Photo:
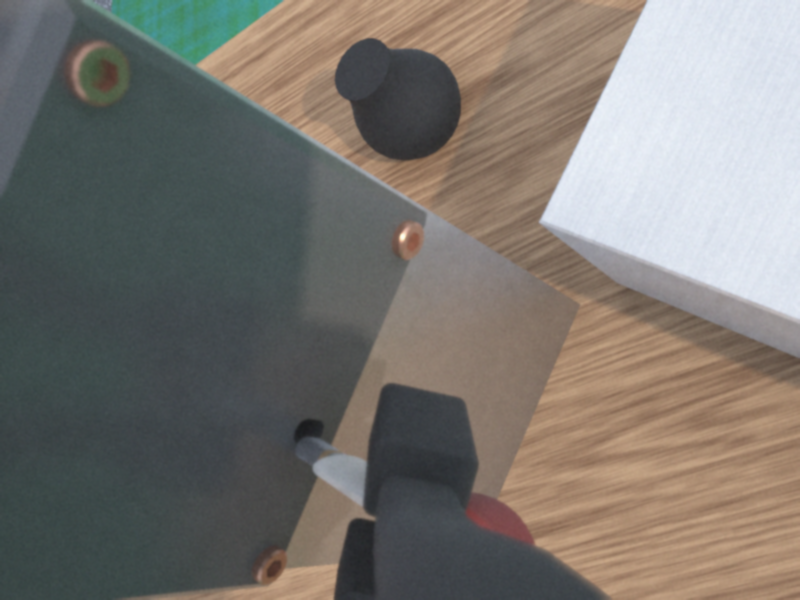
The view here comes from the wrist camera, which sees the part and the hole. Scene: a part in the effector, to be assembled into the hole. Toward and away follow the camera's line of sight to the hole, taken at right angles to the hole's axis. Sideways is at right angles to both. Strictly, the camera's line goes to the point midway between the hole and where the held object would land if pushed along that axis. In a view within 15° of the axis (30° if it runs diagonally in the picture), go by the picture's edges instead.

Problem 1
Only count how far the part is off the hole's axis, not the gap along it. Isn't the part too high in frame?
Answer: No

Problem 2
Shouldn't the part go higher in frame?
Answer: Yes

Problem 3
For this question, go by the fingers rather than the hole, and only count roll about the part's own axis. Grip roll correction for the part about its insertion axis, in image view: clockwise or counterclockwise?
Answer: counterclockwise

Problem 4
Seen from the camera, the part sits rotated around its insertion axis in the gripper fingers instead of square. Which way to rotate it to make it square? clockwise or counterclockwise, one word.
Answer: counterclockwise

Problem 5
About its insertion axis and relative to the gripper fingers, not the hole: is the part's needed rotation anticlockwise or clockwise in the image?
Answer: anticlockwise

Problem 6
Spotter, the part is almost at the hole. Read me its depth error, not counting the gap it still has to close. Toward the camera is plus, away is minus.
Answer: -1.1 mm

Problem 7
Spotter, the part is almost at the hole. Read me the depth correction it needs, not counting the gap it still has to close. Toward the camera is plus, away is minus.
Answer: +1.1 mm

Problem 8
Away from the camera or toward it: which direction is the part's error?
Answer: Away from the camera.
